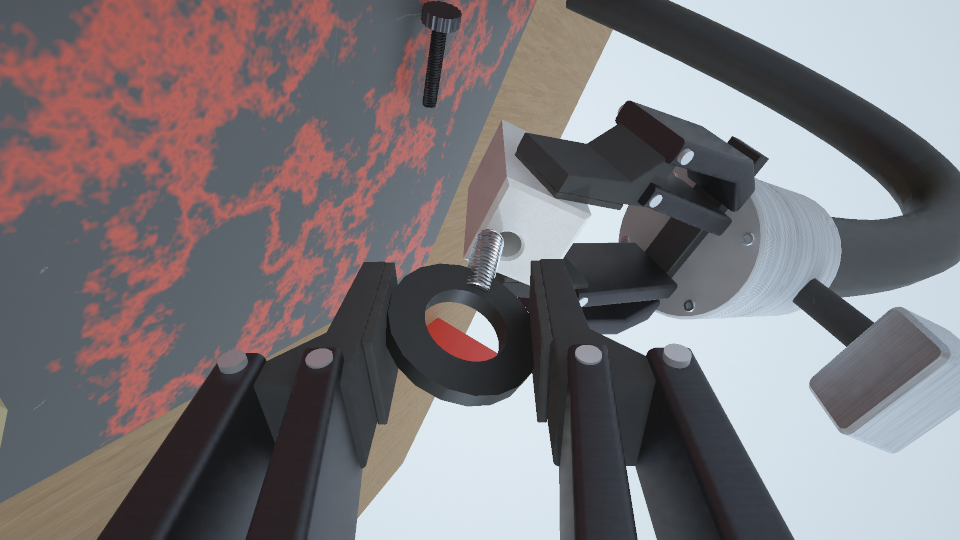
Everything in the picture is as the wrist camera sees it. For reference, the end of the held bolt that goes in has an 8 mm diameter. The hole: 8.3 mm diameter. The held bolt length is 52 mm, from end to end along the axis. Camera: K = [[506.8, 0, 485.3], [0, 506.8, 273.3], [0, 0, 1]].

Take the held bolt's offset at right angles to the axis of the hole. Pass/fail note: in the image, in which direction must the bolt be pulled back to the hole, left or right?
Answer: Right
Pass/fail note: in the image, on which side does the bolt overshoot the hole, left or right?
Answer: Left
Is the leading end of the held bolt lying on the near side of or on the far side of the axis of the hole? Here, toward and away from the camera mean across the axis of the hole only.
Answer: Near side
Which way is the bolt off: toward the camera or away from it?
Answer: Toward the camera, 3 mm.
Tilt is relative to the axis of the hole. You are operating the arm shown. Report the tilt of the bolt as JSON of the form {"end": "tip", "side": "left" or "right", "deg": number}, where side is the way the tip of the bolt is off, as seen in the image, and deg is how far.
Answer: {"end": "tip", "side": "right", "deg": 11.1}
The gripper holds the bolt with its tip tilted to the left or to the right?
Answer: The tip is tilted to the right.
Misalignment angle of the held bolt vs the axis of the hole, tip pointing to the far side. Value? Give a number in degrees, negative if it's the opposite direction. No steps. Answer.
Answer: -7.3
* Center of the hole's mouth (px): (506, 245)
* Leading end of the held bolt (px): (490, 239)
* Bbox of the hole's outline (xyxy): [492, 233, 521, 258]
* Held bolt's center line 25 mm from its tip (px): (471, 301)
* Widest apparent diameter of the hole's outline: 29 px
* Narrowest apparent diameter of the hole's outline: 25 px
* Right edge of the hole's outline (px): (521, 245)
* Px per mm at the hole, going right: 3.6
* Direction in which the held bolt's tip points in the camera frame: [0.19, -0.65, 0.74]
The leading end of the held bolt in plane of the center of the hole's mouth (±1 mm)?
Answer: Yes
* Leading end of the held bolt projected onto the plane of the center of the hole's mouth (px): (490, 238)
